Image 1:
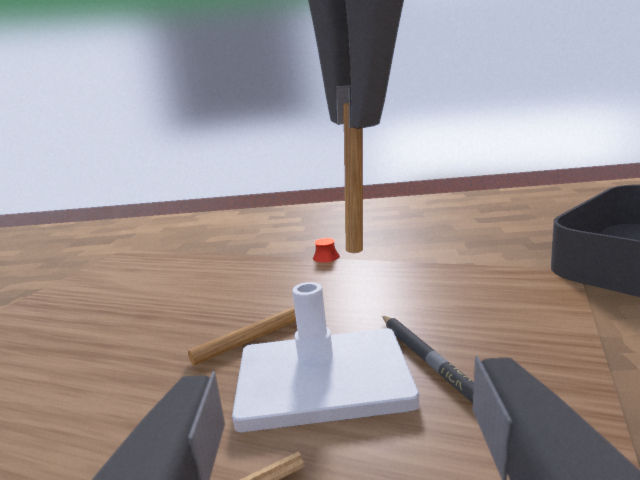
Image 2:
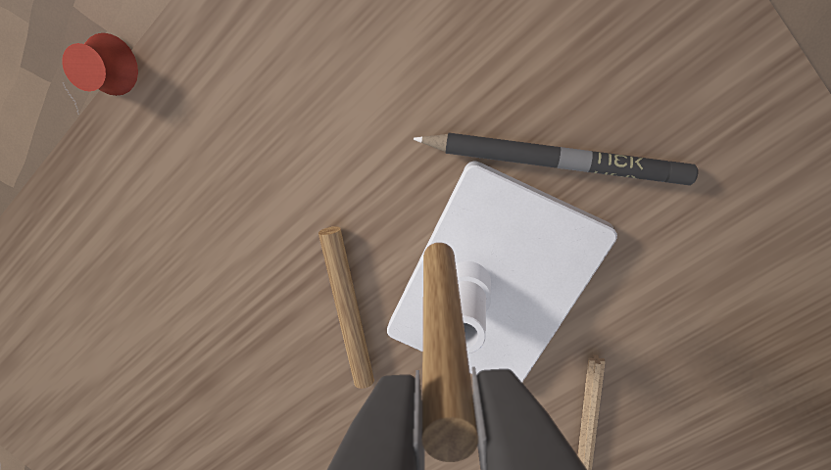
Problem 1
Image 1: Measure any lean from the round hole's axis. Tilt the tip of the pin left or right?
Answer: Right
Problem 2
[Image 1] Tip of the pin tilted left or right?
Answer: Left
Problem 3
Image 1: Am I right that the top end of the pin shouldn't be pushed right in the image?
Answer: Yes
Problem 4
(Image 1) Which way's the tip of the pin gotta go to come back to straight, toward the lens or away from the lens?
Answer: Toward
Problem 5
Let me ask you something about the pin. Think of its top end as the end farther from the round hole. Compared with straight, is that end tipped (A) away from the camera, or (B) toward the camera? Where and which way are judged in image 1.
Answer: B
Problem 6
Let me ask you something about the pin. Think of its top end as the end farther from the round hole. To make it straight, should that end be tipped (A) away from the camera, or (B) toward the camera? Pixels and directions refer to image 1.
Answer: A
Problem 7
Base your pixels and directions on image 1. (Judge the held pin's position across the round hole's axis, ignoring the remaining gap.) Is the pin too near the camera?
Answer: No
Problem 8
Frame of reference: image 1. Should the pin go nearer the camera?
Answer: Yes
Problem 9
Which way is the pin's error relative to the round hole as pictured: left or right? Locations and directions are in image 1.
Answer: Right
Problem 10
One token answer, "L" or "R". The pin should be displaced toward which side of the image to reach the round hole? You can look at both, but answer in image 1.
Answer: L
